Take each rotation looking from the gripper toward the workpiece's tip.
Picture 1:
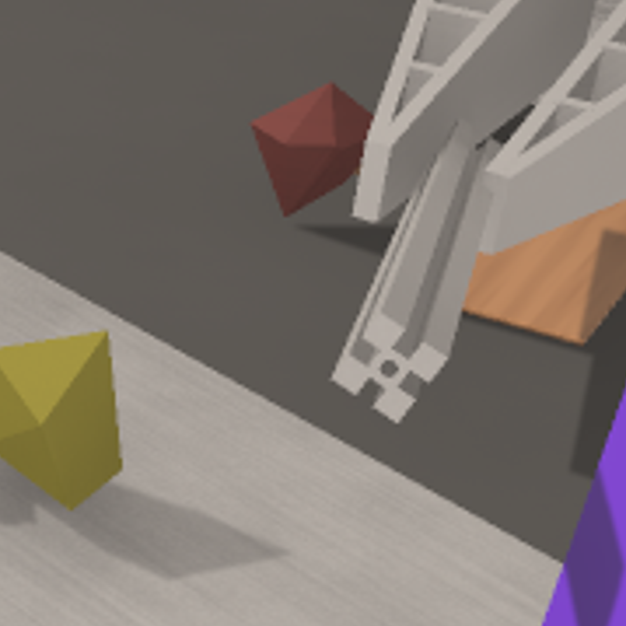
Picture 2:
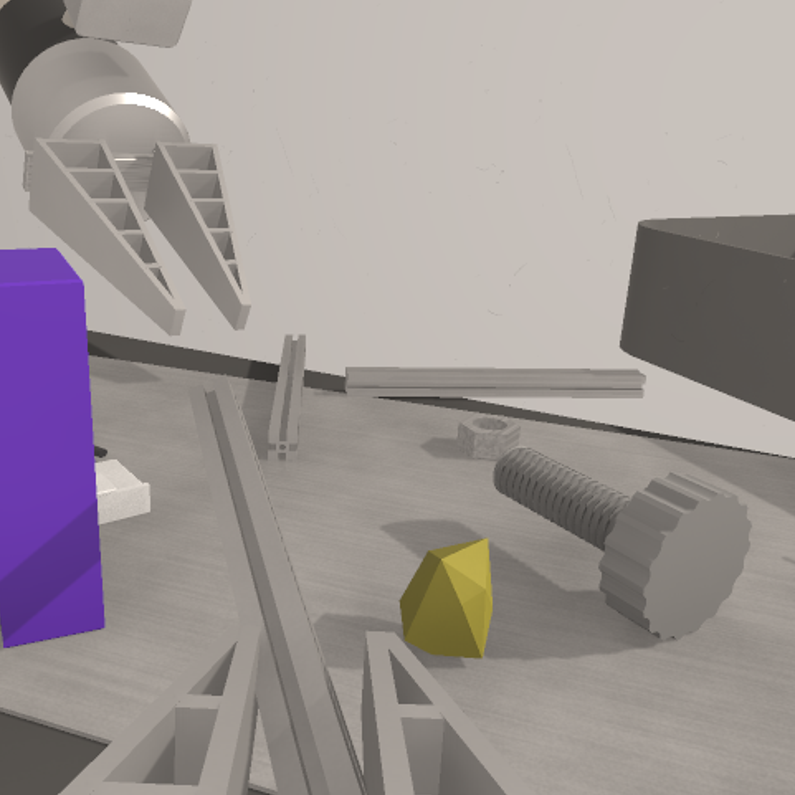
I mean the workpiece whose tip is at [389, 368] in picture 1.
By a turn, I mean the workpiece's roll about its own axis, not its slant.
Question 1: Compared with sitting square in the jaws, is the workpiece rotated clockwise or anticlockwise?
anticlockwise
